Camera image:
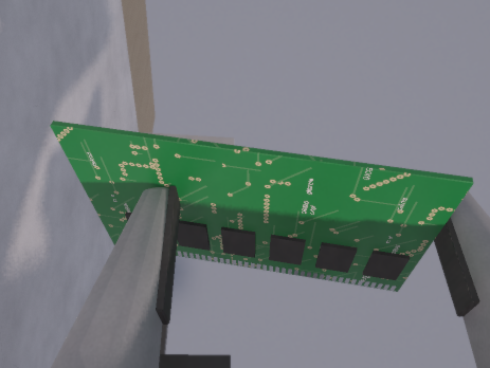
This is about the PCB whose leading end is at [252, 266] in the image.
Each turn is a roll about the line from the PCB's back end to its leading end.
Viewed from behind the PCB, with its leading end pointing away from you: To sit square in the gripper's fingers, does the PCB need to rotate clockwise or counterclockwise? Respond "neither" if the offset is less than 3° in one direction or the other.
Counterclockwise
